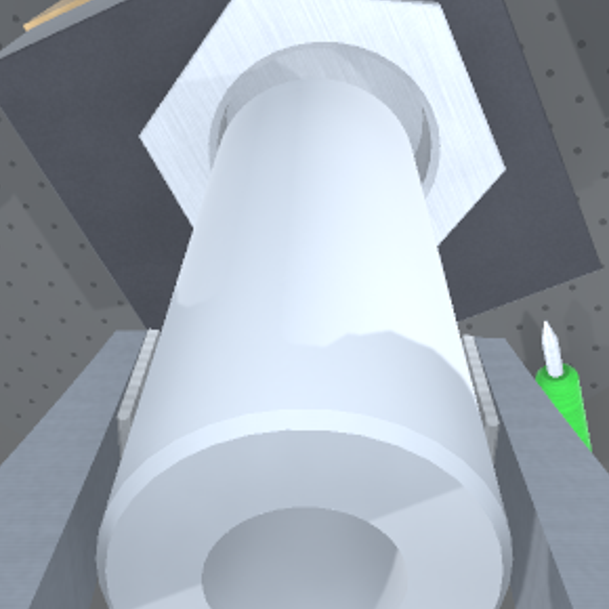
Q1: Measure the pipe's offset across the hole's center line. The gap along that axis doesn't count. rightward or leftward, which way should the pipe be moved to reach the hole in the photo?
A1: rightward
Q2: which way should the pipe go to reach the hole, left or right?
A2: right
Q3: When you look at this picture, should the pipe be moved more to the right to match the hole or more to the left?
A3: right
